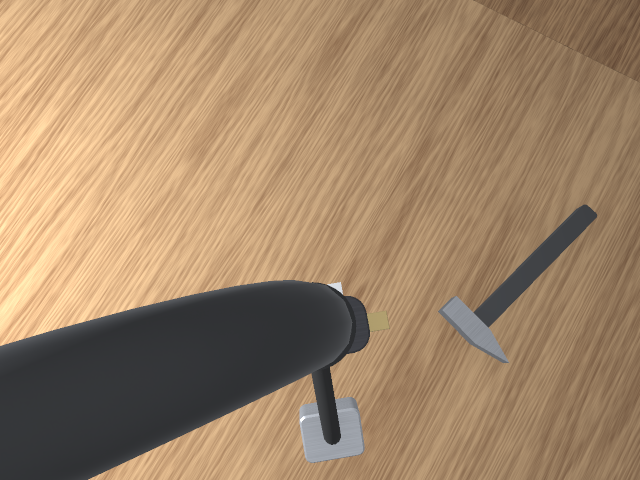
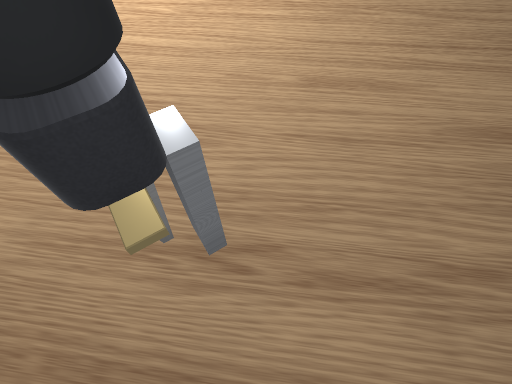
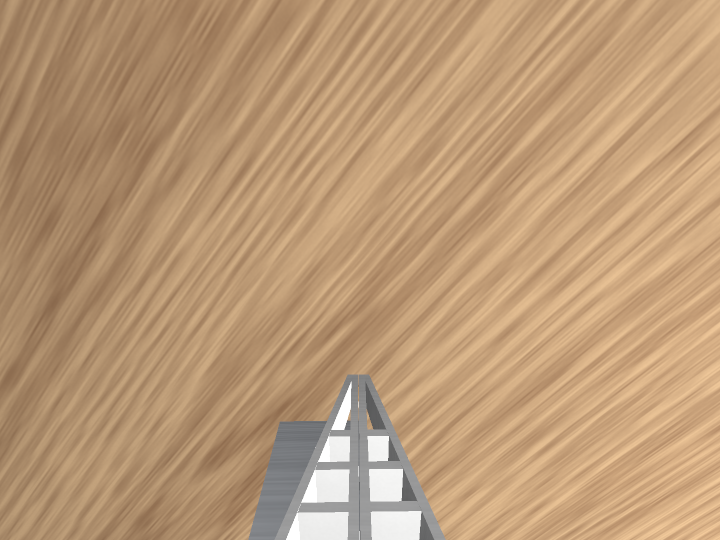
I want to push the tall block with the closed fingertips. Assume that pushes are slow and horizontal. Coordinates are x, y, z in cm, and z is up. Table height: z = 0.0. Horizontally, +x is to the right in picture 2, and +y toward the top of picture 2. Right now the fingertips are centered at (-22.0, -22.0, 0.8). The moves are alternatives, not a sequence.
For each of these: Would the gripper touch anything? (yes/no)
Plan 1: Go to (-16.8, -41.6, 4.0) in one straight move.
no
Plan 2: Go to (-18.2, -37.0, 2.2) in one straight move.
no
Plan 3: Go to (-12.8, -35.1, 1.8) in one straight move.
yes
